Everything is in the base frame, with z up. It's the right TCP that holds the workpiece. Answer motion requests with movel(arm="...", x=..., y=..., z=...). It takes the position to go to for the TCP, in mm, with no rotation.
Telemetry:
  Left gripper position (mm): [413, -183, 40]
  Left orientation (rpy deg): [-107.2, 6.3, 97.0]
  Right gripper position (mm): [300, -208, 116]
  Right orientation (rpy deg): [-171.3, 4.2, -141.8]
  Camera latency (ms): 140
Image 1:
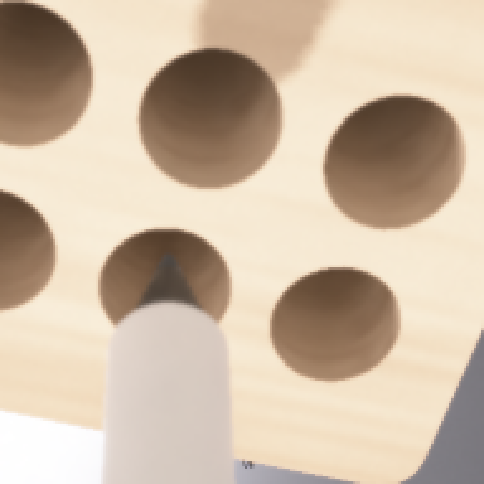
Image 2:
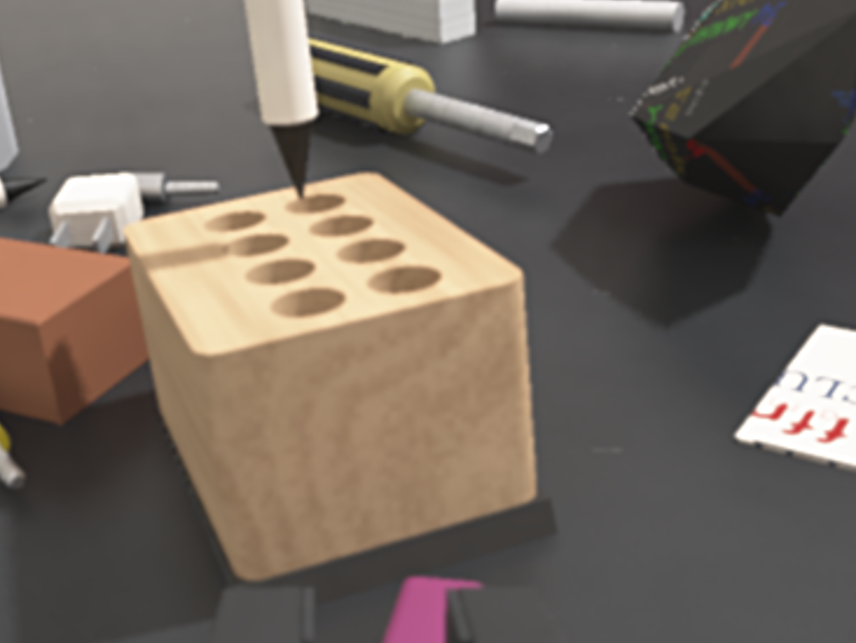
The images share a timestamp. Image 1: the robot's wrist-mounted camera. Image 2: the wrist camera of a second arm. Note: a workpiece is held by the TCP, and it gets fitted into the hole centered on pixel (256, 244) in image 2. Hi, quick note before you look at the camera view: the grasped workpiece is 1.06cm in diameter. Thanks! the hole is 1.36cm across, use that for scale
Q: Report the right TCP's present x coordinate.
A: 300 mm

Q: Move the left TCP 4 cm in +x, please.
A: movel(arm="left", x=453, y=-183, z=40)
